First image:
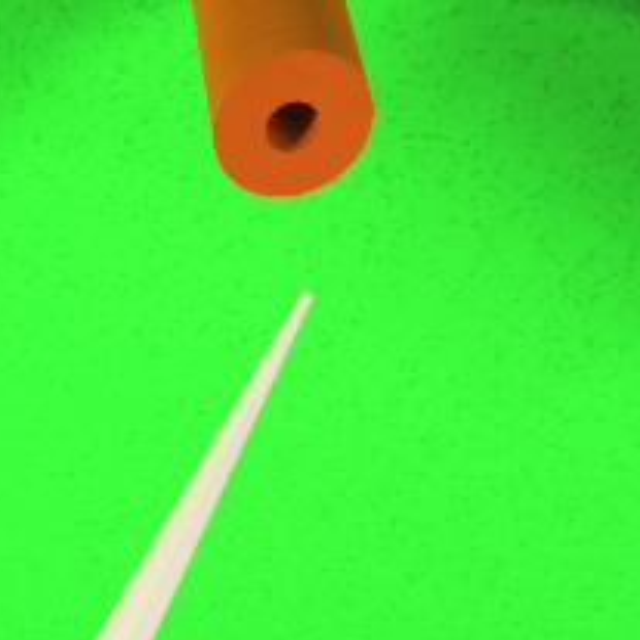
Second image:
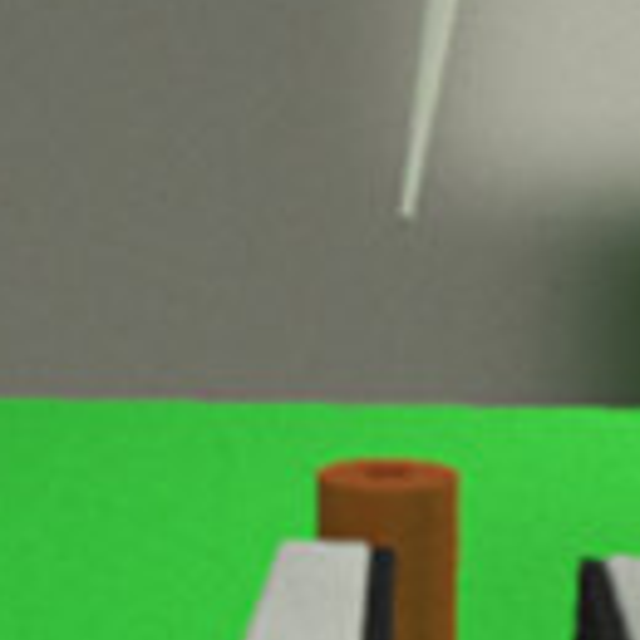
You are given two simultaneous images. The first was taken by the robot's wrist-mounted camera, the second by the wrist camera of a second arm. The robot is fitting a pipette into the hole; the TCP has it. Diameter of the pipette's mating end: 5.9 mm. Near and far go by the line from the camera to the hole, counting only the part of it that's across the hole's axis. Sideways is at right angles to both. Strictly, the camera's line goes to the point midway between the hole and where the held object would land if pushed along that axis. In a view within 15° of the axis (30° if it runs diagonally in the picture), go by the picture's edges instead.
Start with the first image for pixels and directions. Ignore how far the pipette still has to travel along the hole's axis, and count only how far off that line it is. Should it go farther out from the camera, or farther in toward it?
Farther out from the camera, 0.9 mm.
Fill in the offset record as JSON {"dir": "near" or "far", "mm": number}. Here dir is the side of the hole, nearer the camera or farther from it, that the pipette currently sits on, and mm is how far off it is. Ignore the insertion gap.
{"dir": "near", "mm": 0.9}
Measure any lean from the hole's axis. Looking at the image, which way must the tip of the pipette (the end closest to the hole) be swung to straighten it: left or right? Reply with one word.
left
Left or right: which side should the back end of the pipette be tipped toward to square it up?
Right
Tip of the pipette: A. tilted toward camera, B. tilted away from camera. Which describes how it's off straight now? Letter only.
A
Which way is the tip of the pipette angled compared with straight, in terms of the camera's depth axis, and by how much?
Toward the camera, 10°
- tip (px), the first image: (307, 295)
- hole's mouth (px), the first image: (292, 127)
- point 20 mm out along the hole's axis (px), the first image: (312, 222)
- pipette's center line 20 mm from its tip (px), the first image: (229, 442)
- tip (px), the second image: (405, 219)
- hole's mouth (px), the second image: (388, 473)
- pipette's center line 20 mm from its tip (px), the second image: (426, 89)
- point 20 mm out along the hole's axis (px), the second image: (390, 325)
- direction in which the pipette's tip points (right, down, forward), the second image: [-0.14, 0.92, -0.36]
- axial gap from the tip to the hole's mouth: 33.8 mm
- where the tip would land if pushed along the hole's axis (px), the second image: (402, 470)
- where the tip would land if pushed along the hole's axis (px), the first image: (273, 126)
